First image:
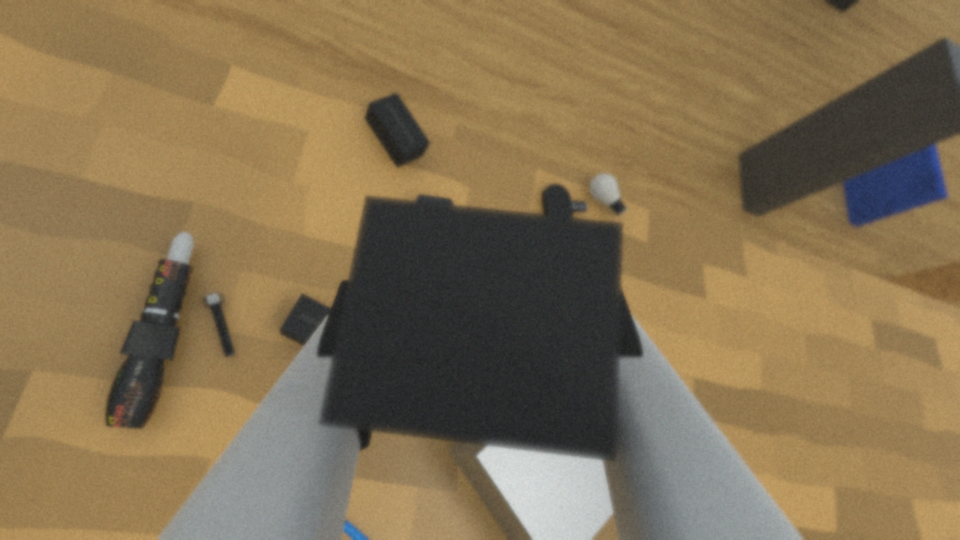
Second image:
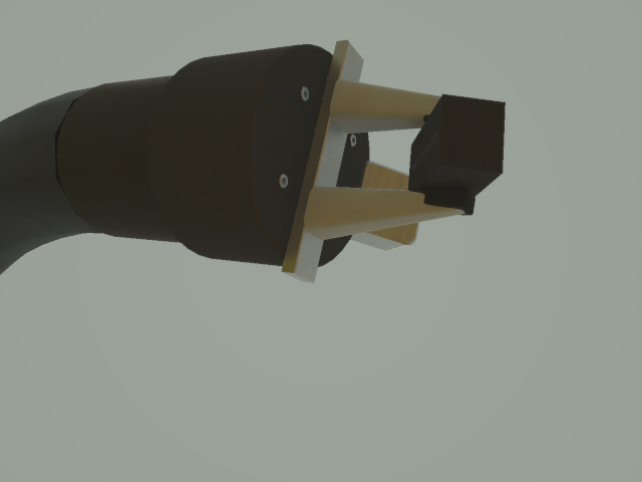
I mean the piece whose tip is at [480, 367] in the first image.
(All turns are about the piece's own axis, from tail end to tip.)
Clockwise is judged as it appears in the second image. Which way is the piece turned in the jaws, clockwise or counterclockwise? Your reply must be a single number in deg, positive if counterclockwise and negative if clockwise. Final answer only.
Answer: 7
